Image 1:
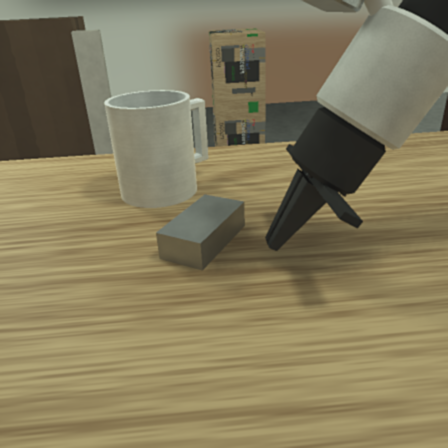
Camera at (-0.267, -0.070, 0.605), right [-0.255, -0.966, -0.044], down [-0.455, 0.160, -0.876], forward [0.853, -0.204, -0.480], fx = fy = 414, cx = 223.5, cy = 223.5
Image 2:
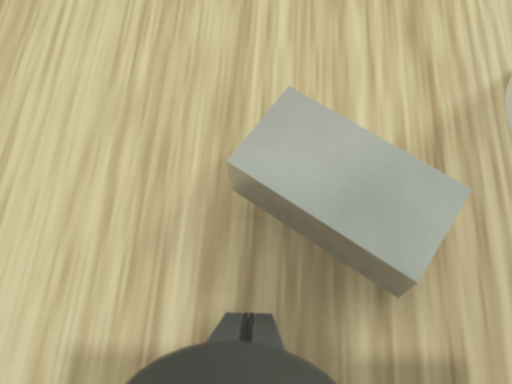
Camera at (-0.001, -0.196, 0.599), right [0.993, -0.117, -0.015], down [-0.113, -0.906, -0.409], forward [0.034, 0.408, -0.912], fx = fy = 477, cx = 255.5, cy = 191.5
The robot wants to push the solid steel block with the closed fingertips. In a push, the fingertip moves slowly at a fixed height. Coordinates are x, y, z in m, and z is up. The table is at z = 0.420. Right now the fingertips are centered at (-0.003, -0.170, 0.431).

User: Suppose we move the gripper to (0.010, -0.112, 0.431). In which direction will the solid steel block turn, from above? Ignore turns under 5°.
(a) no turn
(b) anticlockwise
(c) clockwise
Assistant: c

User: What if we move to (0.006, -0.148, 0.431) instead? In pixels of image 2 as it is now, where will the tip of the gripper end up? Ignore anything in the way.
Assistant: (267, 258)

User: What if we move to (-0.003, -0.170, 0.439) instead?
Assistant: (248, 319)

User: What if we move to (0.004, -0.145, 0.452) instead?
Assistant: (262, 232)

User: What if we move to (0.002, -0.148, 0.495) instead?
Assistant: (254, 185)

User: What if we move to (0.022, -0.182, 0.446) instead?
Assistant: (334, 347)
